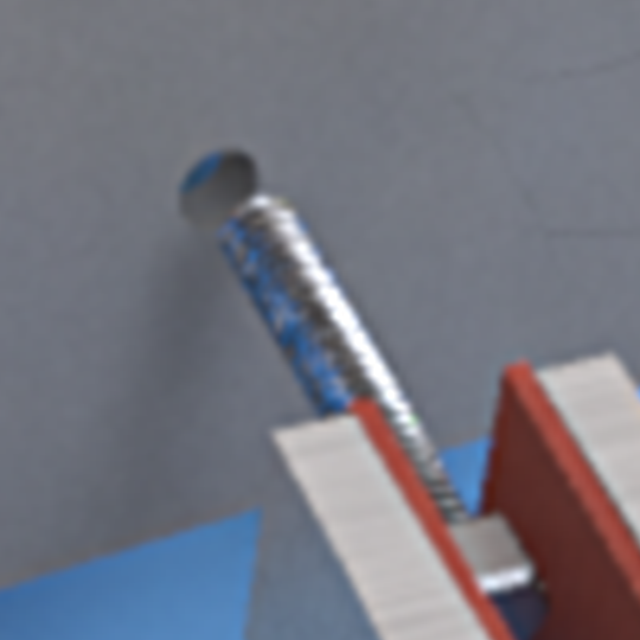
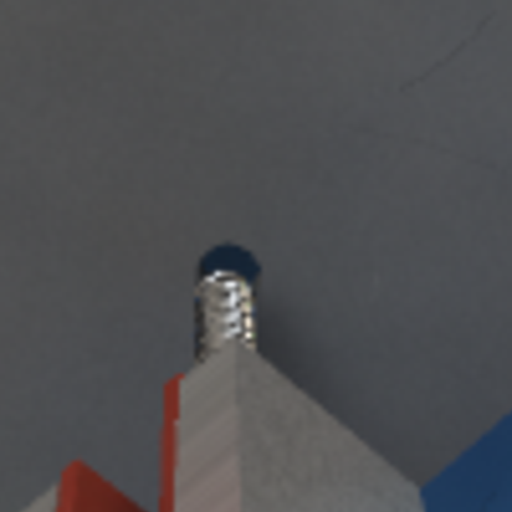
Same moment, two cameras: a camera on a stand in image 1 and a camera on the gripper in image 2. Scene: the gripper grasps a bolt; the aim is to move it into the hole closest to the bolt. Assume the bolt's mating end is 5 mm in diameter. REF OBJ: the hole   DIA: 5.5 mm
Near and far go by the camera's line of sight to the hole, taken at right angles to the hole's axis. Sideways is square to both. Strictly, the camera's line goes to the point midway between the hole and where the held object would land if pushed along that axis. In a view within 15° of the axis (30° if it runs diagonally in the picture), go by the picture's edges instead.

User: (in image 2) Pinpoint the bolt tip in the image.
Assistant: (224, 296)

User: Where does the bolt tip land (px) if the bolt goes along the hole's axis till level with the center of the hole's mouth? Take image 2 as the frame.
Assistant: (228, 275)

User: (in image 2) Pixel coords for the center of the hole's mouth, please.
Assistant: (228, 275)

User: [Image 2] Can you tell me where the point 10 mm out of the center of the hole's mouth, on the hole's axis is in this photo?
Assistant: (219, 323)

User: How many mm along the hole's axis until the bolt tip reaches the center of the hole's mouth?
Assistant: 5 mm

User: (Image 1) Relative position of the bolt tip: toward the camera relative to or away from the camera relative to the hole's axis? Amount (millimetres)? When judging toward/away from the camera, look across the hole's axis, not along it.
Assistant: 0 mm

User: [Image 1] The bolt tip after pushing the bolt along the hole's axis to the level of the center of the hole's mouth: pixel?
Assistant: (218, 188)

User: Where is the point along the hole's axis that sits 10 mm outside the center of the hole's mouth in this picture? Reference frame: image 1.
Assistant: (300, 269)

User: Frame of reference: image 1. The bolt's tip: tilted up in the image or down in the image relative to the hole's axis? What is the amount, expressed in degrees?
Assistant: Up, 12°

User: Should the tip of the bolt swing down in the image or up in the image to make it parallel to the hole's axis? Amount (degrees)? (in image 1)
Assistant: Down, 12°

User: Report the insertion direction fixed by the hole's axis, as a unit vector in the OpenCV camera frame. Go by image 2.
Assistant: [0.09, -0.13, 0.99]

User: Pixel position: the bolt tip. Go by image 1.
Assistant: (255, 224)

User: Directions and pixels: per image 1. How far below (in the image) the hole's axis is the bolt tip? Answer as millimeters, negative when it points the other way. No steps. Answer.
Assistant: 0

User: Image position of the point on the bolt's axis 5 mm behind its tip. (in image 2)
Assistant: (224, 334)

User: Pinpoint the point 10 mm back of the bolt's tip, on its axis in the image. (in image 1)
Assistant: (321, 339)

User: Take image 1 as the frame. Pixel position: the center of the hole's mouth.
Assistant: (218, 189)

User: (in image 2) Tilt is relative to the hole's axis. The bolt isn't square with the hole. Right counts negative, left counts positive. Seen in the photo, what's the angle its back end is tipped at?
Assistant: -7°

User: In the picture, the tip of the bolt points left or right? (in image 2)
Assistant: left
